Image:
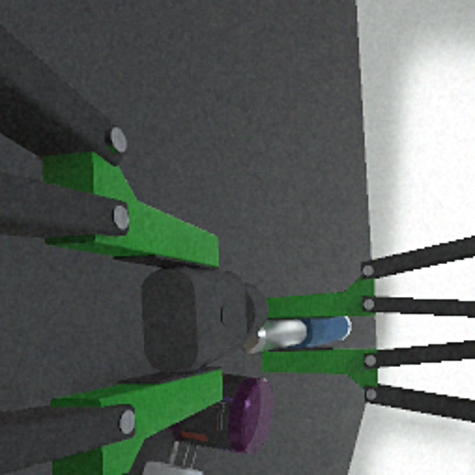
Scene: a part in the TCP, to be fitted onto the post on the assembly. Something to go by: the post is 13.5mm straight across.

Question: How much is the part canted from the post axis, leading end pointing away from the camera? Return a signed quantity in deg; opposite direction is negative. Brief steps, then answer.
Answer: If it were straight, the part would be seen about 23° from end-on
It's seen about 16° from end-on
Its back end leans 23 - 16 = 7° toward the camera, so its leading end points away from the camera
=> 7

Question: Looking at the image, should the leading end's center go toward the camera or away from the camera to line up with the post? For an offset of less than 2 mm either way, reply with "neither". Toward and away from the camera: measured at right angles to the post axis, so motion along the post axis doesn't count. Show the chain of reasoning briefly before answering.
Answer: Leading end at (241,309), post at (248,337)
Gap along the axis ≈ 8.1 mm
Pushed straight on, it lands at (249,309)
Its miss has a component of 2.2 px toward the camera
Scale that way ≈ 2.33 px/mm
Offset = 2.2 / 2.33 = 0.9 mm
=> neither

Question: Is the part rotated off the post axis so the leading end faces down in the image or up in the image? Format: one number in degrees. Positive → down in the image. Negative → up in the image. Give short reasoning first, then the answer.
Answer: Leading end at (241,309)
50 mm back along its center line: (193,317)
If it were straight, that would be at (171,308)
The difference has a component of 10.2 px down in the image
At about 3.46 px/mm, that's 10.2 / 3.46 = 2.9 mm
Its back end leans asin(2.9 / 50) = 3° that way, so its leading end points up in the image
=> -3
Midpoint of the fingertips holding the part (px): (202,318)
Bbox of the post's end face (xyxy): [237, 325, 259, 348]
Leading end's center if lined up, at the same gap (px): (240,338)
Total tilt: 8 degrees
